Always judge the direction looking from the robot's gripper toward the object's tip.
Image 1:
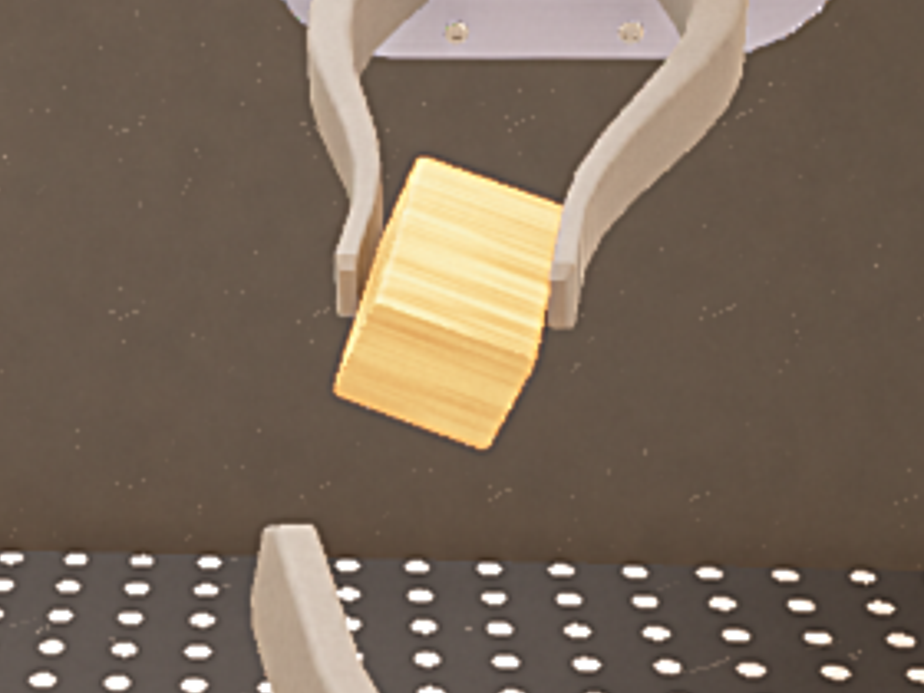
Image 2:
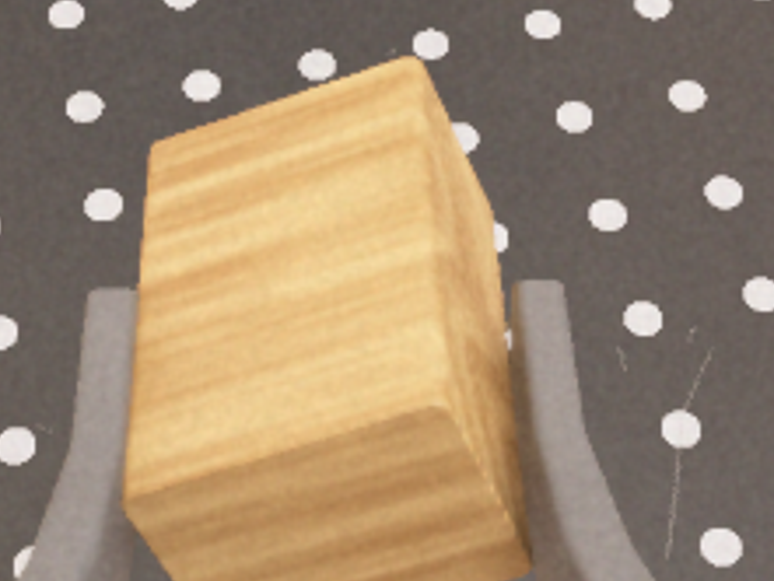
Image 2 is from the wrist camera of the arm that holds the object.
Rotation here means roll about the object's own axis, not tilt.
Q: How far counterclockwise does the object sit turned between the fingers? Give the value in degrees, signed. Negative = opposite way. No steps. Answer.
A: 21.7
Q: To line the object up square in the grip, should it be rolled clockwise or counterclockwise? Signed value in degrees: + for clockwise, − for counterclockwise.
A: 21.7
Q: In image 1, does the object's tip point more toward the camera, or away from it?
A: Toward
